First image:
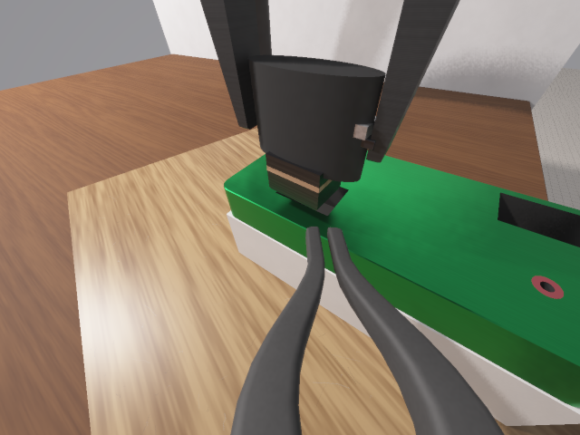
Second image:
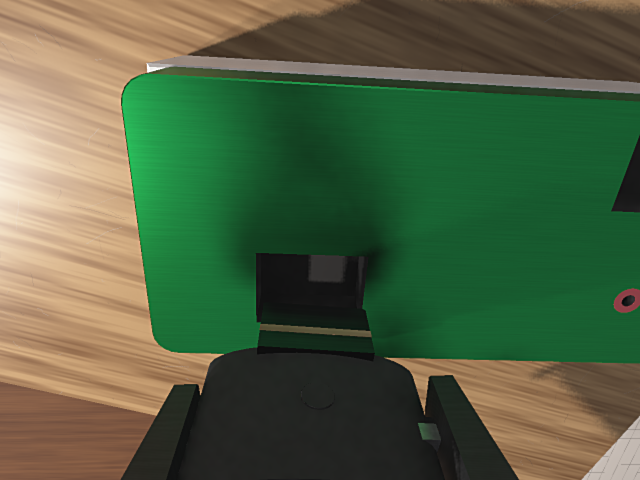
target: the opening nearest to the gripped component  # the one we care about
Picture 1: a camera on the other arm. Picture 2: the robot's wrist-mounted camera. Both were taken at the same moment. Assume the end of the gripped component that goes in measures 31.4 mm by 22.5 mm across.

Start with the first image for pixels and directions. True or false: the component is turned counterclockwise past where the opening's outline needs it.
False
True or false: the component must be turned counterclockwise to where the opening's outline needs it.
True
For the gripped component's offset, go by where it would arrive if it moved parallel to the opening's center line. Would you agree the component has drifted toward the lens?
Yes
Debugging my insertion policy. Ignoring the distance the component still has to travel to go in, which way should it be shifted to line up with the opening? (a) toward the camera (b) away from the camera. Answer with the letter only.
b
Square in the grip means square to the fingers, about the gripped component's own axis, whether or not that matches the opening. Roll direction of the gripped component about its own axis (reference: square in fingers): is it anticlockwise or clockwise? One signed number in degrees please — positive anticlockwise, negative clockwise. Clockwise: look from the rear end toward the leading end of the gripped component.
-7
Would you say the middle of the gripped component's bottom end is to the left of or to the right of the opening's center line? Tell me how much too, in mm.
Left, 4.6 mm
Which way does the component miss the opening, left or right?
left
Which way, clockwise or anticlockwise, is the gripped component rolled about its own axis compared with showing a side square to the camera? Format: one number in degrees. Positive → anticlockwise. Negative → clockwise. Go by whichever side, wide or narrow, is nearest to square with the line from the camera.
-35
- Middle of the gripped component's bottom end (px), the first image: [304, 188]
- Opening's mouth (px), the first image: [312, 191]
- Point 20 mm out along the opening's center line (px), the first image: [313, 162]
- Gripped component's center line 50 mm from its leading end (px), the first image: [306, 86]
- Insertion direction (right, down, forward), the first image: [0.03, 0.70, 0.72]
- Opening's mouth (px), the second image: [310, 290]
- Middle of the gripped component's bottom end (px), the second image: [311, 332]
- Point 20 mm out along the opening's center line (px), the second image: [311, 328]
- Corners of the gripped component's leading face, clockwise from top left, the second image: [266, 301], [362, 308], [352, 361], [263, 356]
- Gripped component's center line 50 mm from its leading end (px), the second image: [314, 477]
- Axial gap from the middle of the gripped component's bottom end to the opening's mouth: 9.0 mm
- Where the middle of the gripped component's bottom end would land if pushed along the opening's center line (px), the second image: [311, 316]
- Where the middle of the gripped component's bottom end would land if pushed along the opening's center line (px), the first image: [304, 201]
